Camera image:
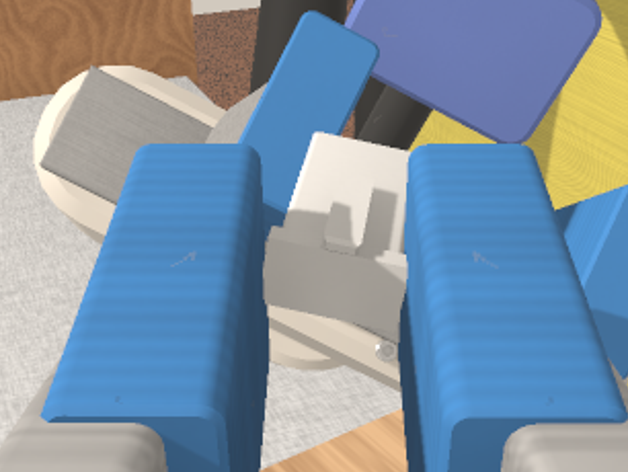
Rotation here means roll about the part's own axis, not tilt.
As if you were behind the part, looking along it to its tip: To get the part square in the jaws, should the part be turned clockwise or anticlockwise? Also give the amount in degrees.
10 degrees anticlockwise
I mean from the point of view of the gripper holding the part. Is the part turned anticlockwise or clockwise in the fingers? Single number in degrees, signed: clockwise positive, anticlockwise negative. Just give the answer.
10
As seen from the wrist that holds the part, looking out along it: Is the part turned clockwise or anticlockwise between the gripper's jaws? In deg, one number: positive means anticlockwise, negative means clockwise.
-10
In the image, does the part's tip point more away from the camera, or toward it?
Away
